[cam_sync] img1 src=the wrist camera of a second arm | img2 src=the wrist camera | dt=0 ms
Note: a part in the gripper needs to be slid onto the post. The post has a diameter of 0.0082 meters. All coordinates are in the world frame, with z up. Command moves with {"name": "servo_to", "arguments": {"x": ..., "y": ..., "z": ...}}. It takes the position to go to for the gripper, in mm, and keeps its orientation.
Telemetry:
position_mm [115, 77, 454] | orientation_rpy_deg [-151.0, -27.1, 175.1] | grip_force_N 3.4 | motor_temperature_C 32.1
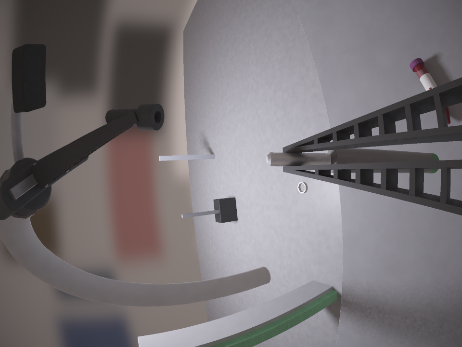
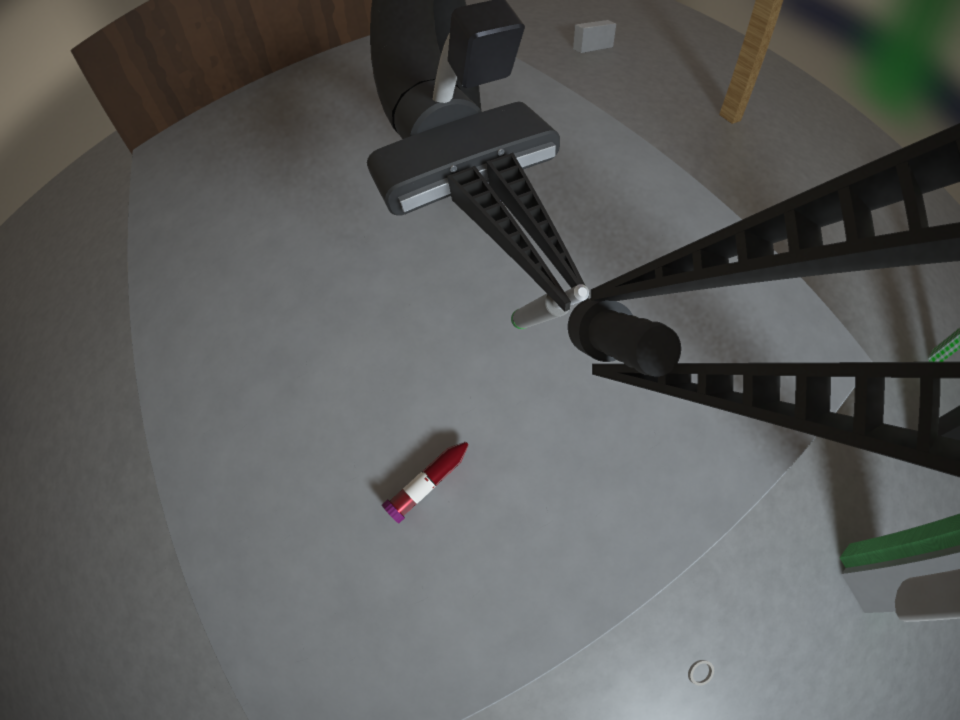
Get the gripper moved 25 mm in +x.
{"name": "servo_to", "arguments": {"x": 140, "y": 77, "z": 454}}
